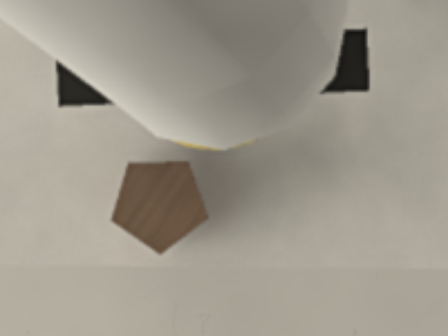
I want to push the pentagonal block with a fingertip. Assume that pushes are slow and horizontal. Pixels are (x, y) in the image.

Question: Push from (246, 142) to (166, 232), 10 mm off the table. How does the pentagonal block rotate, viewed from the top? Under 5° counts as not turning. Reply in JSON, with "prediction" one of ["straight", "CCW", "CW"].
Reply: {"prediction": "CW"}
